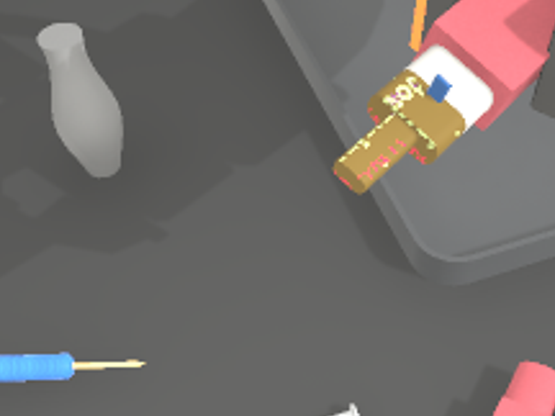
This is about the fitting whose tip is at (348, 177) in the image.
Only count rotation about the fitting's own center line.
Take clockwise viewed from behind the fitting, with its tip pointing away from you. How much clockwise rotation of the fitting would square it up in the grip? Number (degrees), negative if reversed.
20
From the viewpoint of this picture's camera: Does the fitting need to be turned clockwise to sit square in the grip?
no
